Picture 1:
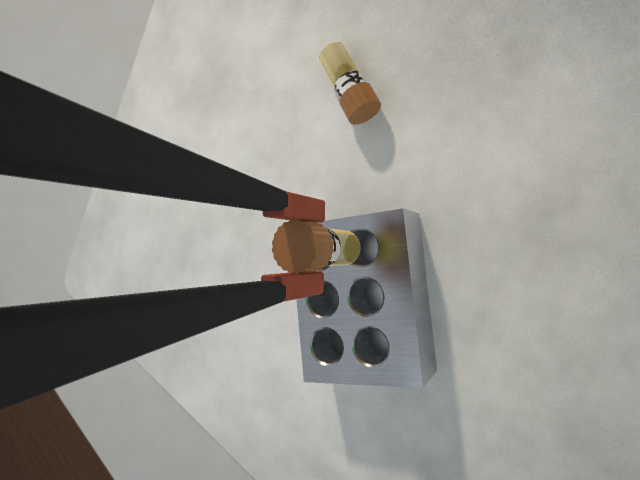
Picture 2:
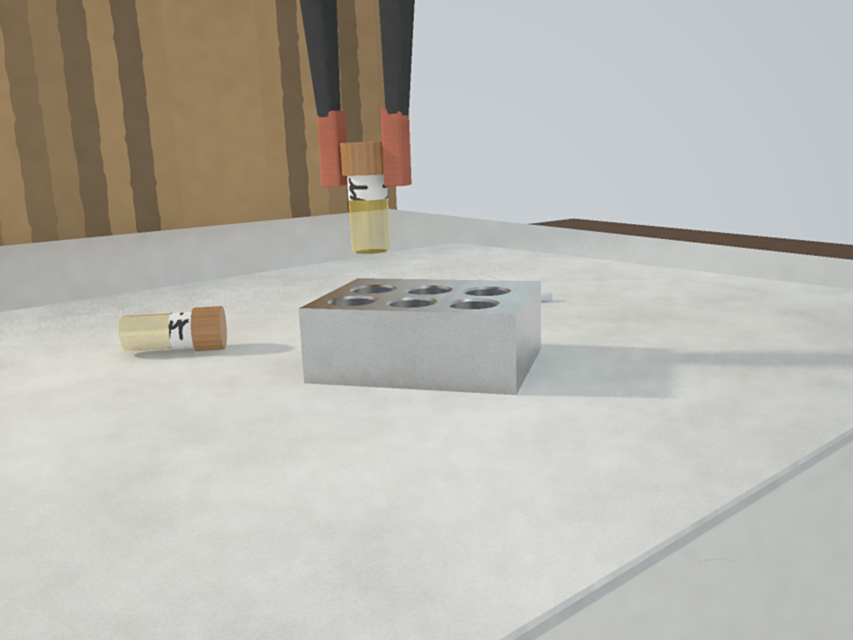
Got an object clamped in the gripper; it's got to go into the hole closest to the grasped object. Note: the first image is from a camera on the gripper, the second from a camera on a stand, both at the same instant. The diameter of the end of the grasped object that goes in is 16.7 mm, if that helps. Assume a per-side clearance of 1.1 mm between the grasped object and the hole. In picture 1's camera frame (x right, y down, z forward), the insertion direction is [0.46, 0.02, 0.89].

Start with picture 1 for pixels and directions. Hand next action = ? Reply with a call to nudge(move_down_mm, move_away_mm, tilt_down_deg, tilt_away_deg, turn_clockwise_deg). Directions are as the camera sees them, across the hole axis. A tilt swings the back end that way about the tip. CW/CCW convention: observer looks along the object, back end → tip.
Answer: nudge(-0.1, -0.7, 0, 0, 0)
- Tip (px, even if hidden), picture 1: (345, 247)
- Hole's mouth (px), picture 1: (360, 247)
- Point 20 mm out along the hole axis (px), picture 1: (344, 247)
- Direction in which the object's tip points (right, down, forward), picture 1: [0.47, 0.03, 0.88]
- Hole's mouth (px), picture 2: (373, 288)
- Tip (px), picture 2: (371, 251)
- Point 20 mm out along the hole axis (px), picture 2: (371, 243)
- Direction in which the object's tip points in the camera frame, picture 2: [0.04, 0.97, 0.23]
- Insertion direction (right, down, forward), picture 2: [0.04, 0.97, 0.23]
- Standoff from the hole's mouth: 16.8 mm
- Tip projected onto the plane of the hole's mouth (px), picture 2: (373, 289)
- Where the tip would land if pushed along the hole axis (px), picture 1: (359, 248)
